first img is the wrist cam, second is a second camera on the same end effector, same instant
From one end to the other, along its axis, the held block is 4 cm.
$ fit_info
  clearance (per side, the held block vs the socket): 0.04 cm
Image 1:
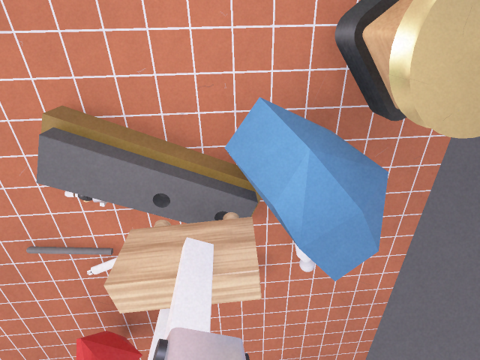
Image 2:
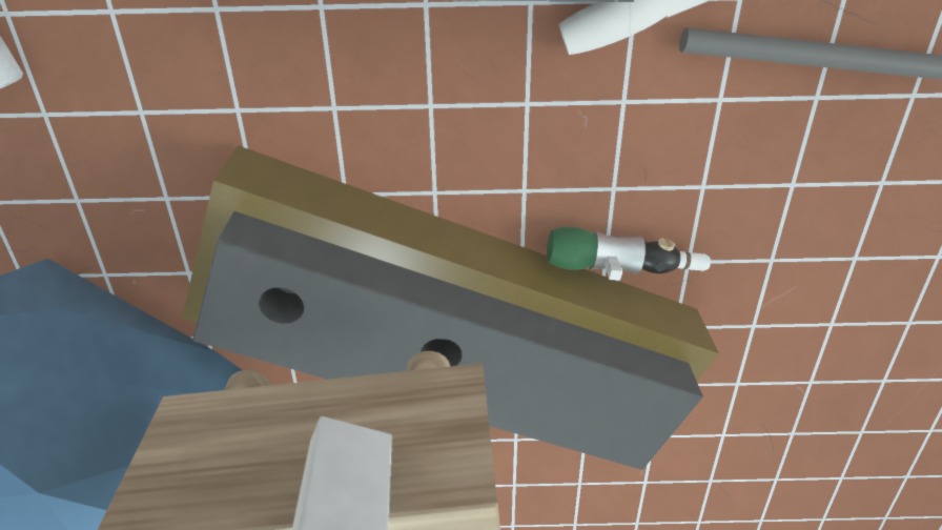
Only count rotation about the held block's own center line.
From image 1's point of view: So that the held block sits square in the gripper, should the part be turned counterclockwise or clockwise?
Clockwise
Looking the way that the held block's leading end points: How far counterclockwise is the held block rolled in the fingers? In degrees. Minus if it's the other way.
28
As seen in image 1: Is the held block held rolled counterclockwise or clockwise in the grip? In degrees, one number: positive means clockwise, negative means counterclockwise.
-28
